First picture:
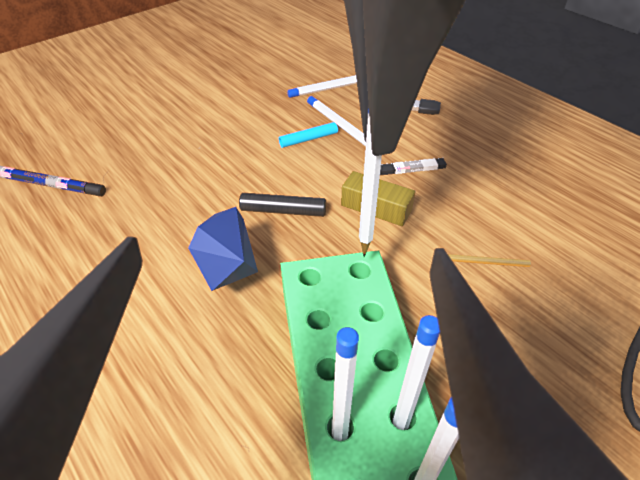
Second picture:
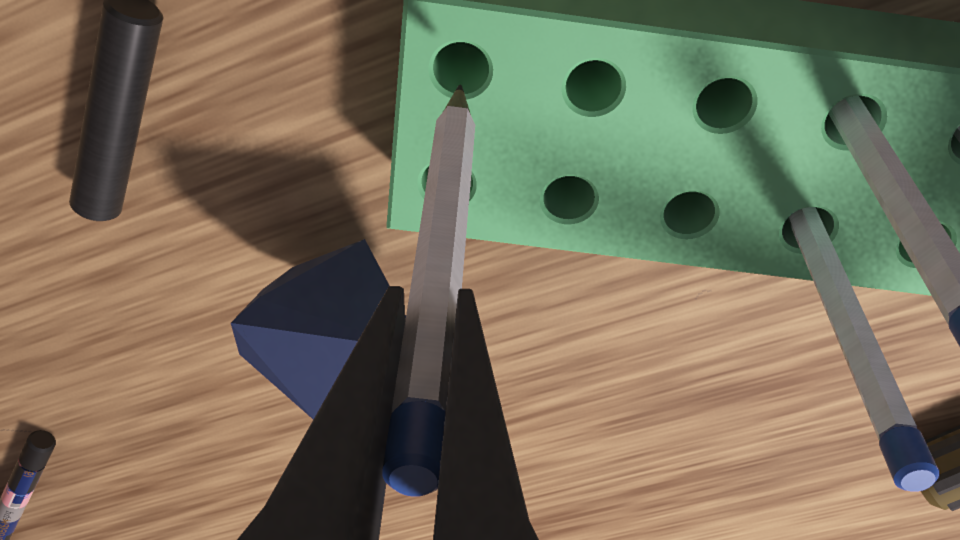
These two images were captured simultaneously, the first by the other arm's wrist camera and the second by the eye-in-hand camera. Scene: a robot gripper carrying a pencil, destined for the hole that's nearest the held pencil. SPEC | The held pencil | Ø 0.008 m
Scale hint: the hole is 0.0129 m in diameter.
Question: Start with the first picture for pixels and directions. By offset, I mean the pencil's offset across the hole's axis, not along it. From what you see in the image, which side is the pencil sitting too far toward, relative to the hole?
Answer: The right
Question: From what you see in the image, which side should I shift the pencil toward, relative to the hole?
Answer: The left
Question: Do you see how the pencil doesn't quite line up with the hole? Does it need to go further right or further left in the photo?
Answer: It needs to go further left.
